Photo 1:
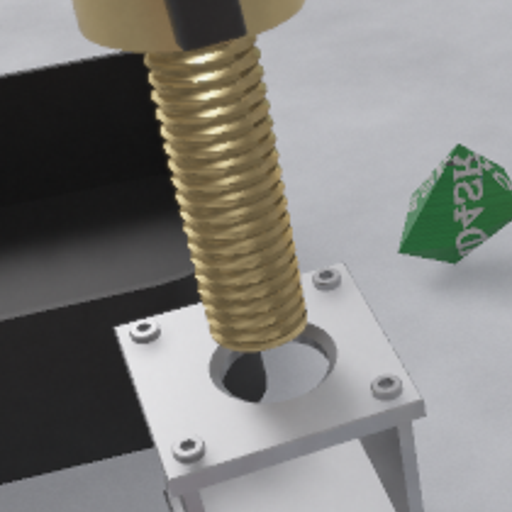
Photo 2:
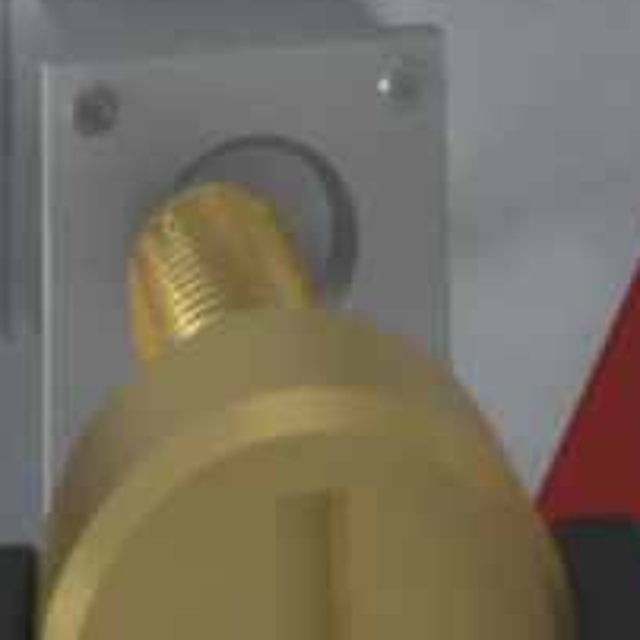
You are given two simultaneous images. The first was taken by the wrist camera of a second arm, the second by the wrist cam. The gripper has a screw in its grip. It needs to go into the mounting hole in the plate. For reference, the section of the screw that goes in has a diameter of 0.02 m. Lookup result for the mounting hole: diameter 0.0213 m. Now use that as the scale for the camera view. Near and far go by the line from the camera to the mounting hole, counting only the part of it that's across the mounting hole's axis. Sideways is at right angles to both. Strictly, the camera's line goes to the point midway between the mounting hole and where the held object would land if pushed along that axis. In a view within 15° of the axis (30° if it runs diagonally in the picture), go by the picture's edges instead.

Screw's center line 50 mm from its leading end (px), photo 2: (265, 483)
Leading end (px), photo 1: (259, 326)
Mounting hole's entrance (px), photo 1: (273, 359)
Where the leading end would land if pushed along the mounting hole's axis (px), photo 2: (207, 256)
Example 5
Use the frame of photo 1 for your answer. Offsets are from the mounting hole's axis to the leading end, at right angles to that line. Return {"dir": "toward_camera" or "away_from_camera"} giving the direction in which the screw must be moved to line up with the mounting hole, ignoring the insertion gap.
{"dir": "toward_camera"}
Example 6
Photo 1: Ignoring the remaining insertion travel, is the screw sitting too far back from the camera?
Yes.
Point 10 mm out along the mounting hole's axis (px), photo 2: (275, 280)
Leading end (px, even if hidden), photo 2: (214, 270)
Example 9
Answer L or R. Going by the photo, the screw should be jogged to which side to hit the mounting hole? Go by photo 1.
R
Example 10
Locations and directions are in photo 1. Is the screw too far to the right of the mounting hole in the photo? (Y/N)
N
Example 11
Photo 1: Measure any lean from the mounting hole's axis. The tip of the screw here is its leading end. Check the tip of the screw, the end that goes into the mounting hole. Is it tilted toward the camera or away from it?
Toward the camera
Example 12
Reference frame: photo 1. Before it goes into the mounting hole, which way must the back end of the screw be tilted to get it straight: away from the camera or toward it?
The back end must be tilted 7° toward the camera.
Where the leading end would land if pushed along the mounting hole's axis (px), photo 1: (263, 343)
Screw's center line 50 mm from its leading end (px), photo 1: (208, 84)
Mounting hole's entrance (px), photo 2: (255, 247)
